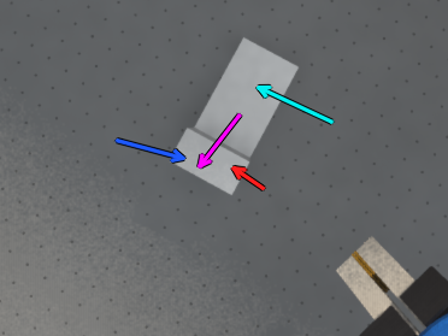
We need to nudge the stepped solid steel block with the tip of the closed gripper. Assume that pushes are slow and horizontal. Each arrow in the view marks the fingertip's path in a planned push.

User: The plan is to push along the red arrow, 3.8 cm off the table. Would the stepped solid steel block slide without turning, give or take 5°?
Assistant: No
